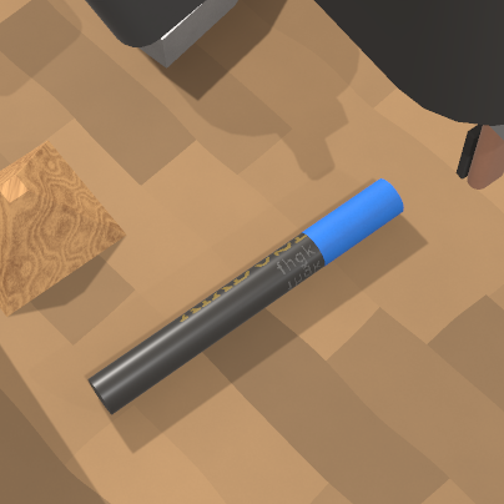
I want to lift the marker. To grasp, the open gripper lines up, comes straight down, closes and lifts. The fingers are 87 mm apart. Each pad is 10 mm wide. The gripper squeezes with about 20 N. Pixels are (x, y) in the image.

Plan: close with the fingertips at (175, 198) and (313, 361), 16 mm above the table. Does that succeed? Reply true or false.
false
